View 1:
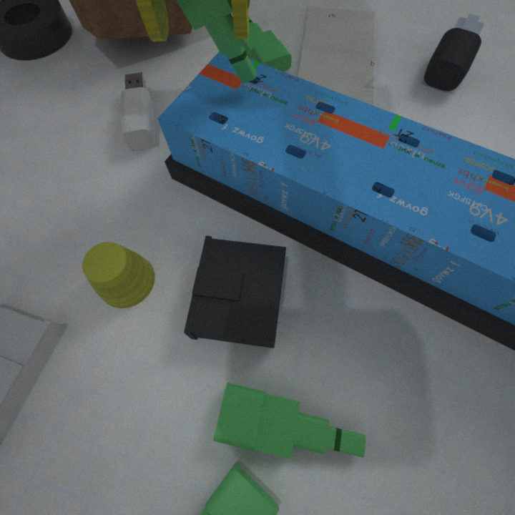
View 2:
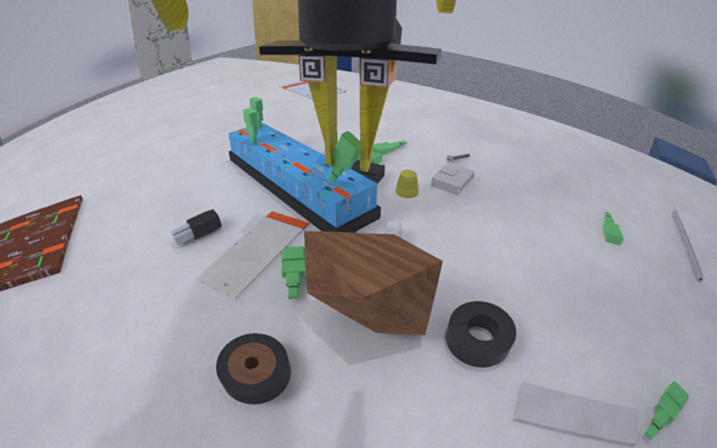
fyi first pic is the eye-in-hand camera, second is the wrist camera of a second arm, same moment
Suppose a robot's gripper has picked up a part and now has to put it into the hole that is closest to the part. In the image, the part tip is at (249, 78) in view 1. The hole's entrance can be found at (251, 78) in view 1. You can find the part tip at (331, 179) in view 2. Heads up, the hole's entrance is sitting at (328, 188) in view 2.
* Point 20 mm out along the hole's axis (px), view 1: (248, 18)
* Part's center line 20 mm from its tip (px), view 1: (216, 16)
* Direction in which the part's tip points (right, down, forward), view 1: [0.47, 0.51, 0.72]
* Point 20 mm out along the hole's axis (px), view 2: (327, 164)
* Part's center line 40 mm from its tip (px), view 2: (351, 142)
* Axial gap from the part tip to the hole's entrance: 4.5 mm
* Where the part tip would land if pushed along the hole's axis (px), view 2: (332, 185)
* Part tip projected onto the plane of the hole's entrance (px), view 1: (250, 90)
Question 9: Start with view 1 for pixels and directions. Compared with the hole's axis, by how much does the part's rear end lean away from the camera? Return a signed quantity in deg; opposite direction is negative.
13
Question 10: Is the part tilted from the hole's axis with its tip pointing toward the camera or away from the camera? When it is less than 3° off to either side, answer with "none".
Toward
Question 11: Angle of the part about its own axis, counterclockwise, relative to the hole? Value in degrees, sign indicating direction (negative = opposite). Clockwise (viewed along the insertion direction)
11
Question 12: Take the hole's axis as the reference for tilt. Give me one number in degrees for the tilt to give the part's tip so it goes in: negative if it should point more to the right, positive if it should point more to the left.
+26°
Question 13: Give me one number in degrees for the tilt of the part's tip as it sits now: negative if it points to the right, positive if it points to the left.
-26°
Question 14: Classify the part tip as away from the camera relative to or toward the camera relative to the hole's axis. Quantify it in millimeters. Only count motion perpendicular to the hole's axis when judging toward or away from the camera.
Toward, 5.7 mm
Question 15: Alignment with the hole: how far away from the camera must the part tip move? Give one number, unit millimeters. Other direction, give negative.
5.7
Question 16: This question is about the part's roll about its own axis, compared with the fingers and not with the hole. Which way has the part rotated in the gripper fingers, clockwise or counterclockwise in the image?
Clockwise
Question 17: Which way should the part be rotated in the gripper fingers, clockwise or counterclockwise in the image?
Counterclockwise
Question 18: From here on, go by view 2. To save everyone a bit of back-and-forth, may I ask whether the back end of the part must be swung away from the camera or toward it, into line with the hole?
Away
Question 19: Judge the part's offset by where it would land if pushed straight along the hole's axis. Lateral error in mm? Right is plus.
2.5 mm
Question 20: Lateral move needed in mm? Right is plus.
-2.5 mm
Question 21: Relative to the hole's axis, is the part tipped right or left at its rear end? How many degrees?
Right, 20°
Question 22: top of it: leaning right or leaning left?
right
